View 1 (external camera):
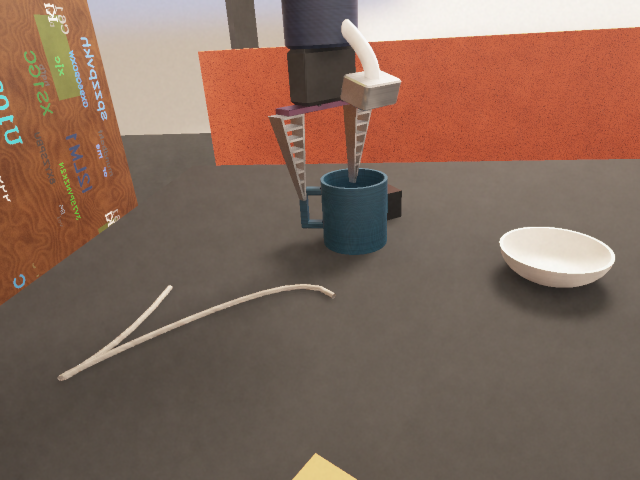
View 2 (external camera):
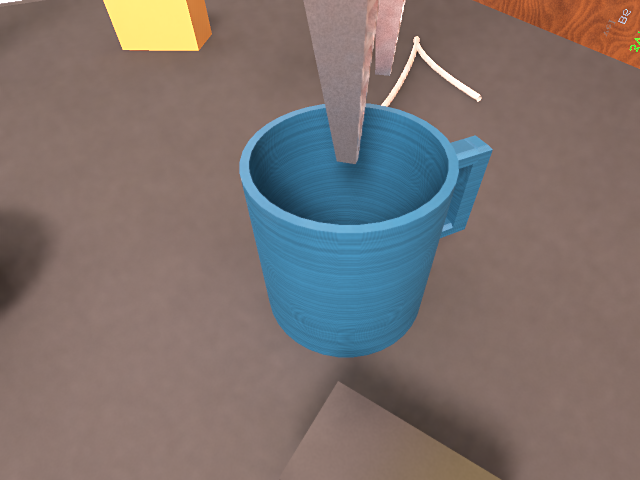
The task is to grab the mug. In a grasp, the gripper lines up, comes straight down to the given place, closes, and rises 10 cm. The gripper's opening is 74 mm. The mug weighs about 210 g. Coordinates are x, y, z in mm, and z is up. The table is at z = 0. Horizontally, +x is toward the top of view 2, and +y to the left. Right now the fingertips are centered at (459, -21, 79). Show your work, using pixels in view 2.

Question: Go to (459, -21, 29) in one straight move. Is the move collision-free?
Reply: Path of the gripper's tip: (367, 110) to (362, 194)
Height above the table: 79 mm to 29 mm
Nothing is in the way.
Answer: Yes.
